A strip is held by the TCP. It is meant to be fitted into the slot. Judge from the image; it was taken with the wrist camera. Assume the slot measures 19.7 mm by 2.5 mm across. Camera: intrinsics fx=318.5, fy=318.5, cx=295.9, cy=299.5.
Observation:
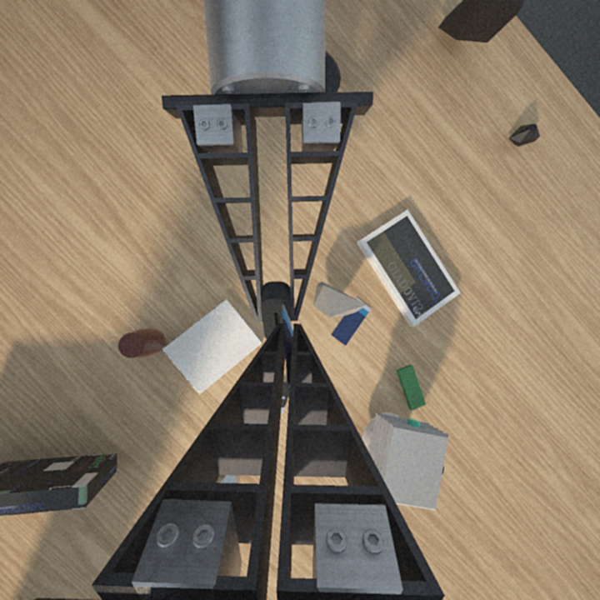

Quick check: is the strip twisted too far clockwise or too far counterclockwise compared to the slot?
counterclockwise

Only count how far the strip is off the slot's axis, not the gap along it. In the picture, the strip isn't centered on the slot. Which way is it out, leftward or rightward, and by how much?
Rightward, 5.2 mm

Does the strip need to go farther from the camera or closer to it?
Farther from the camera, by 8.3 mm.

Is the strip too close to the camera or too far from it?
Too close

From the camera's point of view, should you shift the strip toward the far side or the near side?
The far side

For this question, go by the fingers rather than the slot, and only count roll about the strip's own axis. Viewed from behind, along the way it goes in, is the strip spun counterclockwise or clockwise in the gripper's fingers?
counterclockwise

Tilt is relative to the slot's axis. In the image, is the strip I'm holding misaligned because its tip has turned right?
No

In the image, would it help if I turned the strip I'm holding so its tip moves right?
Yes

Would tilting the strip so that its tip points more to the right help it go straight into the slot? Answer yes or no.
yes
